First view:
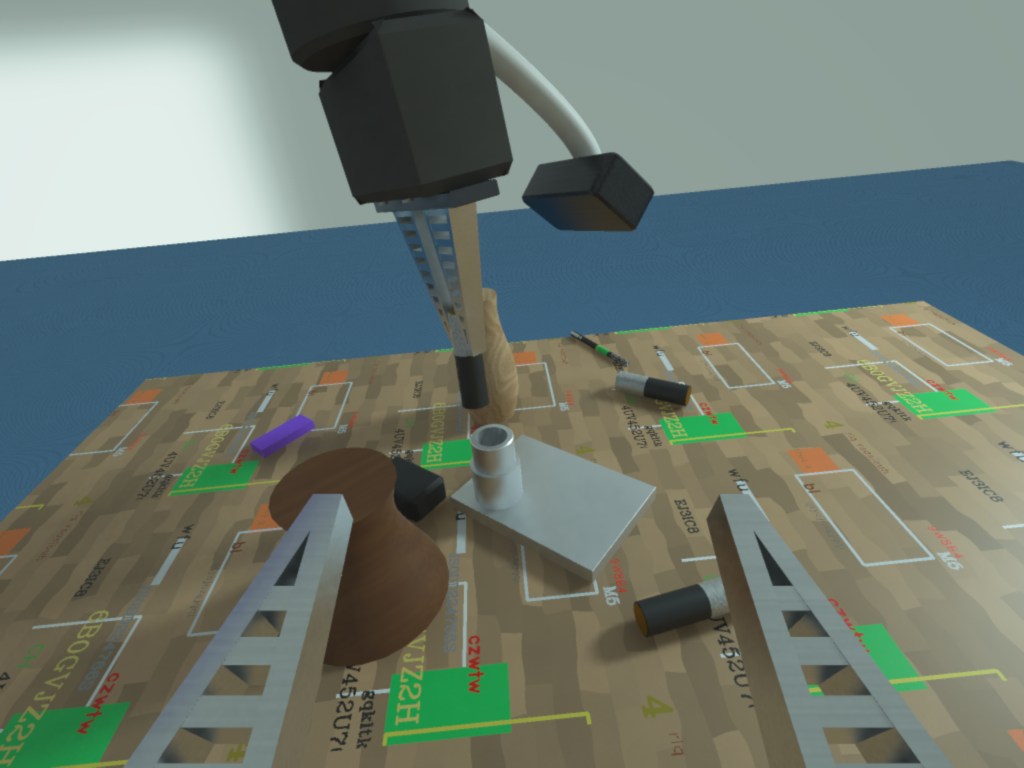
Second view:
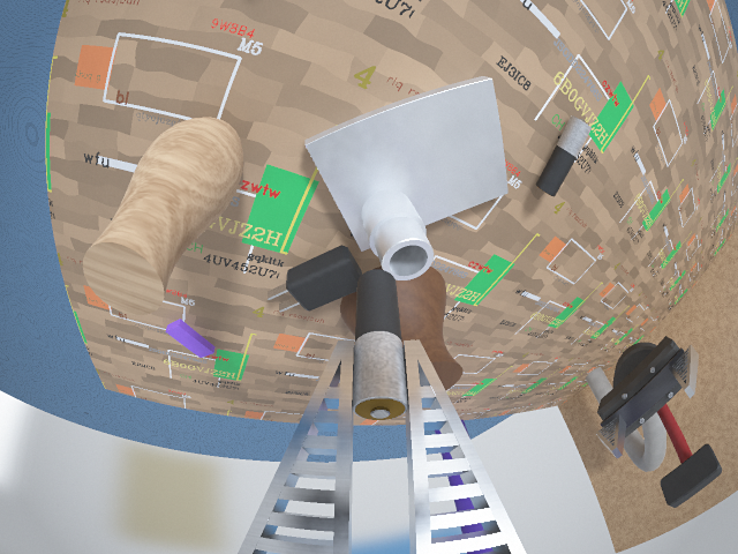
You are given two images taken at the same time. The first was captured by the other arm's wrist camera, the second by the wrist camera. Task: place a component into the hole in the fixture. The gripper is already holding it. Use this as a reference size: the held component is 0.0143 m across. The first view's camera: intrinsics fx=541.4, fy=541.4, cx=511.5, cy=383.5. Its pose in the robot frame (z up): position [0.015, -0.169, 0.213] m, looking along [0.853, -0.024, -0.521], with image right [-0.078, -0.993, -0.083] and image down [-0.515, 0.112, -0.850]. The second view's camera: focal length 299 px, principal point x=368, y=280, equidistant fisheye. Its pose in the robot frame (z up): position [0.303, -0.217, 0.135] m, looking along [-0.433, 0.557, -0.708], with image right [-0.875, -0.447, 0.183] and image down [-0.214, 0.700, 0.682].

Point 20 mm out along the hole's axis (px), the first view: x=487, y=404
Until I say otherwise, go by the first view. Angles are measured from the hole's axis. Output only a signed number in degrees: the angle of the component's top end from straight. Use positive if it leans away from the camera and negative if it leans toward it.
11.3
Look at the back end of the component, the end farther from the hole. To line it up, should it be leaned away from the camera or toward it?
Toward it
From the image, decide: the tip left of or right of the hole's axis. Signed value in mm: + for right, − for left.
-6
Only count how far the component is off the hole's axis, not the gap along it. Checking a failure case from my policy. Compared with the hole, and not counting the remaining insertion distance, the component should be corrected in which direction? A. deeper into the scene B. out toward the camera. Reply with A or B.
B
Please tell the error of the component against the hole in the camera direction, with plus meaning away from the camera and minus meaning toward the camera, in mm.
+15 mm
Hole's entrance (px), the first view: x=491, y=436
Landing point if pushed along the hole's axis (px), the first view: x=478, y=421
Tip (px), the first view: x=475, y=404
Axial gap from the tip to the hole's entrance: 11 mm
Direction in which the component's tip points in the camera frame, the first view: [0.12, 0.93, 0.34]
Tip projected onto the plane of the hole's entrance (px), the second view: x=370, y=264
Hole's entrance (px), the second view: x=408, y=261
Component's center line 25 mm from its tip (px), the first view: x=469, y=359
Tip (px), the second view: x=376, y=284
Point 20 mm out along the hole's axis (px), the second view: x=423, y=296
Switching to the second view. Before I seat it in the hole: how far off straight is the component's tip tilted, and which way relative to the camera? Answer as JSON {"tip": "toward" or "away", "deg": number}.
{"tip": "away", "deg": 7.3}
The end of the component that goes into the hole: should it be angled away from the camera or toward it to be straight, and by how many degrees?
Toward the camera, 7.3°
